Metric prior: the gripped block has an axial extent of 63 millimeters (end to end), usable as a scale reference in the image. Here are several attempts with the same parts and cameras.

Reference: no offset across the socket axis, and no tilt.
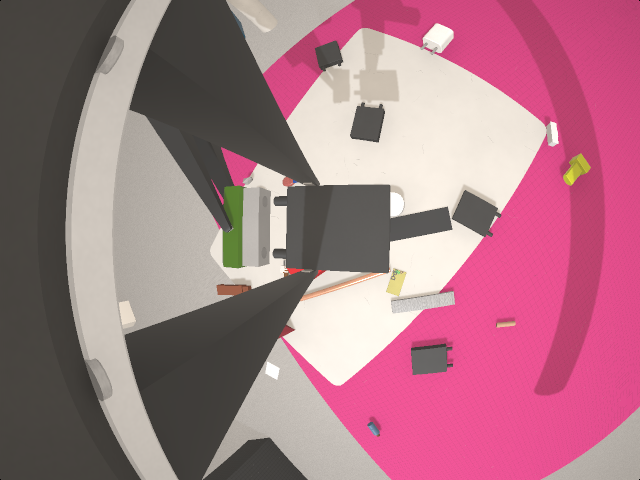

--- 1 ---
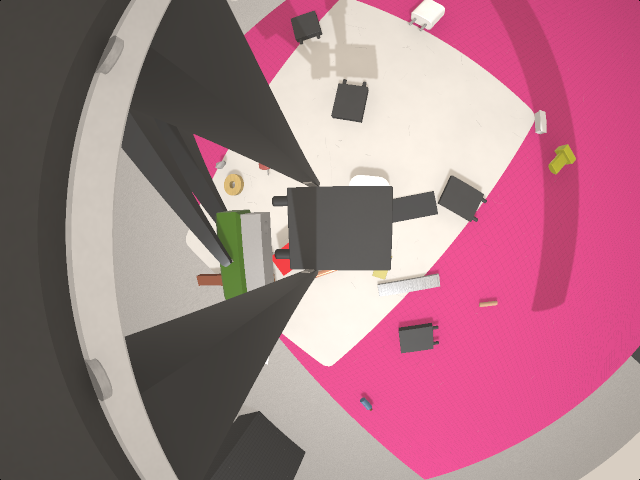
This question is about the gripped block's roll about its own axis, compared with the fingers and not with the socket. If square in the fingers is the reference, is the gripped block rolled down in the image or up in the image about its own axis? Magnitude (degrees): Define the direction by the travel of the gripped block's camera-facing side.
down, 9.1 degrees

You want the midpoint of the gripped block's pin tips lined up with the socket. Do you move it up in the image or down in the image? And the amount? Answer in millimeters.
down, 14.9 mm

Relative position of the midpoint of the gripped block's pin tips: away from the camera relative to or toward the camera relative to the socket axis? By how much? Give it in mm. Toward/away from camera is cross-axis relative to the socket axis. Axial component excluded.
away, 10.3 mm
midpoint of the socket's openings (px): (267, 255)
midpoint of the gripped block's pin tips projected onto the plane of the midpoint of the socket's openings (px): (273, 228)
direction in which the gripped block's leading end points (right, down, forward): [-0.99, 0.00, 0.12]
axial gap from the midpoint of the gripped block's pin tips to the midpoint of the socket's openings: 0.1 mm

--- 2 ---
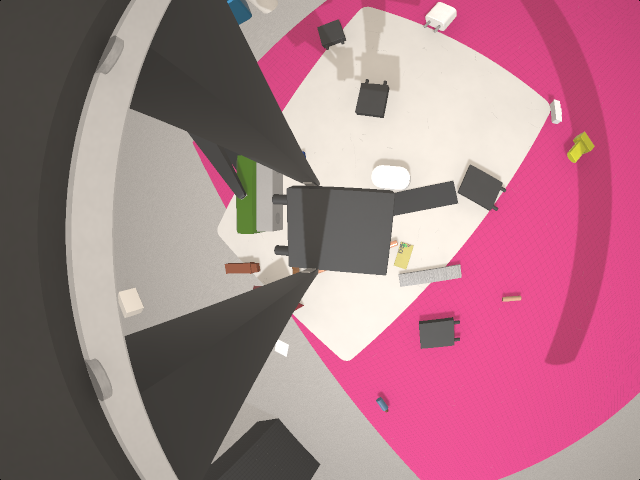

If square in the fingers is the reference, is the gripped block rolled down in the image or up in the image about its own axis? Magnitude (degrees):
down, 17.4 degrees

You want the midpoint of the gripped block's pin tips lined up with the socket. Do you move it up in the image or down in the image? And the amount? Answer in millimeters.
up, 18.4 mm

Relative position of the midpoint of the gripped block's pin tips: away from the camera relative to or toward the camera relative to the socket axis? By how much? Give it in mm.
toward, 8.5 mm
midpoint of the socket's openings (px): (277, 193)
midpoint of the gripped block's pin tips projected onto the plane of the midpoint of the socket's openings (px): (271, 225)
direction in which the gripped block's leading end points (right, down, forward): [-0.98, -0.08, 0.17]
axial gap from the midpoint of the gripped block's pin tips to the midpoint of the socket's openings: 1.5 mm
